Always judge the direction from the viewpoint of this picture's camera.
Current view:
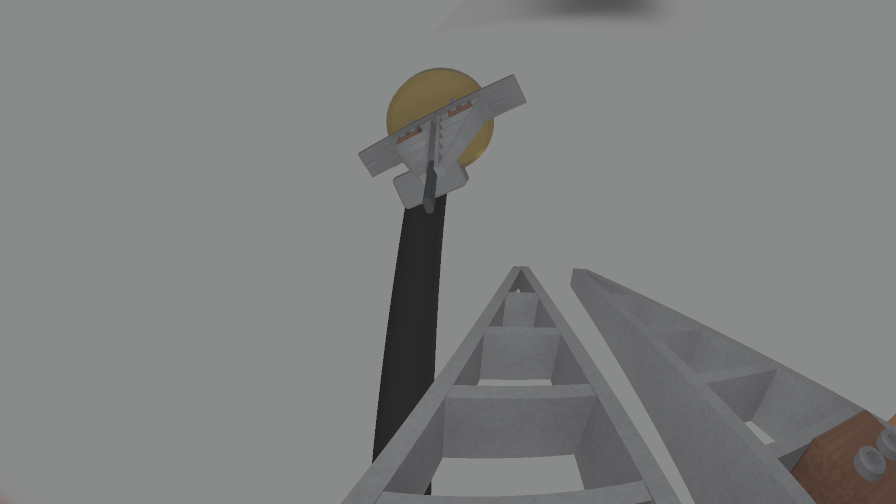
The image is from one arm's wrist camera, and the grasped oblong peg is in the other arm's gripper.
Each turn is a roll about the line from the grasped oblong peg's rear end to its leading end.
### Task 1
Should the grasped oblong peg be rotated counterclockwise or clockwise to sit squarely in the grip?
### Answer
counterclockwise
